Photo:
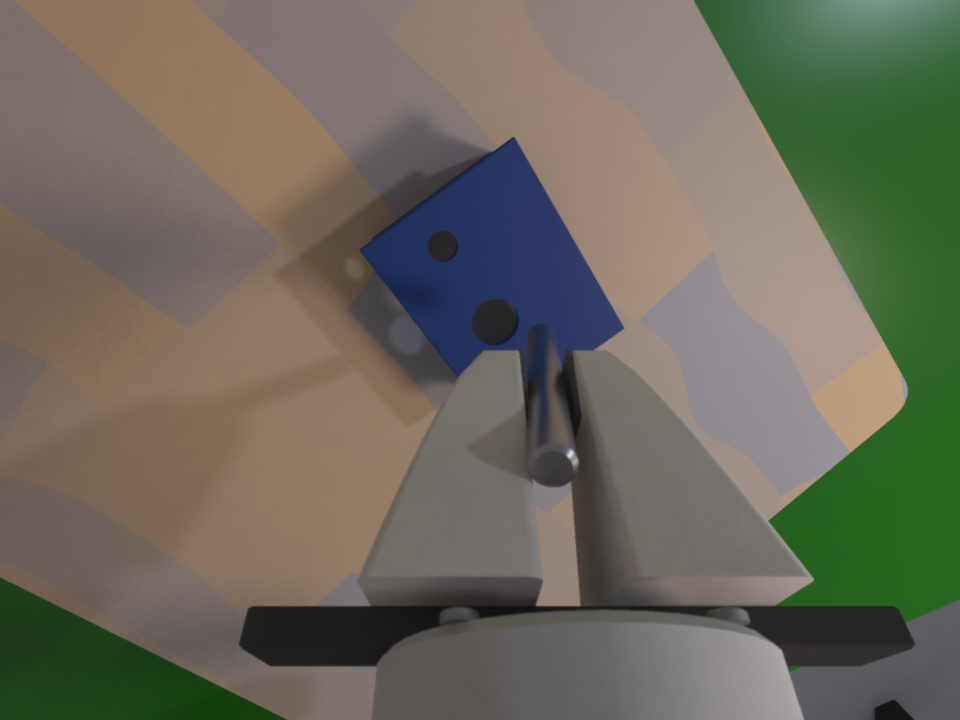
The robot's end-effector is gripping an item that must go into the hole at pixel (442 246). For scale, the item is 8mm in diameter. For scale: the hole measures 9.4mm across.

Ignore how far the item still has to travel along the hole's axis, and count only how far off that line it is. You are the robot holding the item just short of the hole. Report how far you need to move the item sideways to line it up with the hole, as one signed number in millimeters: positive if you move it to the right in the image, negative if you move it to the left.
-25 mm
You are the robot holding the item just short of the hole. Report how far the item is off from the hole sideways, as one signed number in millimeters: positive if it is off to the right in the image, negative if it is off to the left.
+25 mm
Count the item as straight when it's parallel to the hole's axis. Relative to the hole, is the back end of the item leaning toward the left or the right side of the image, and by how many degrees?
Toward the left side, 16 degrees
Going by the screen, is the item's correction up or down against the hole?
The correction is up on the screen.
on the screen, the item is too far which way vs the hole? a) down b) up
a
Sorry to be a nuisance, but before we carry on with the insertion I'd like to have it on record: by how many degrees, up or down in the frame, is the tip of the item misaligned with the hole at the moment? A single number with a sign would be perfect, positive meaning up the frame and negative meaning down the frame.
-2°
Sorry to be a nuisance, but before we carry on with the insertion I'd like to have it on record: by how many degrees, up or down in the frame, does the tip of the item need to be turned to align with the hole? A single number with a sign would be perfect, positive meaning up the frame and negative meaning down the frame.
+2°
